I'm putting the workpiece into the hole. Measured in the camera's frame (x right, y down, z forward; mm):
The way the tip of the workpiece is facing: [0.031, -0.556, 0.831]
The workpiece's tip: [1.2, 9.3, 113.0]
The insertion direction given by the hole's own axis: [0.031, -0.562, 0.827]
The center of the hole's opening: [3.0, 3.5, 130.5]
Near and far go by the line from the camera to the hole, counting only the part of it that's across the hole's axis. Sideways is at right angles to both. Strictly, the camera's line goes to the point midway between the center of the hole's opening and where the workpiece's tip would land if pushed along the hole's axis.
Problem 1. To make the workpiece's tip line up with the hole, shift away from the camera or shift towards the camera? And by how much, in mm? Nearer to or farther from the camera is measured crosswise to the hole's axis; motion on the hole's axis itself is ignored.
5.0 mm away
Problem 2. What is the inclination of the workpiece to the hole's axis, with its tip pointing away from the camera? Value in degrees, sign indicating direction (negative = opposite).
0
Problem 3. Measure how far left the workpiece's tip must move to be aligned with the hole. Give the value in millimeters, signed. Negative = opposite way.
-1.3
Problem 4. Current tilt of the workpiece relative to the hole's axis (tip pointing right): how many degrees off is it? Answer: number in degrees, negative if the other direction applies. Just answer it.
0
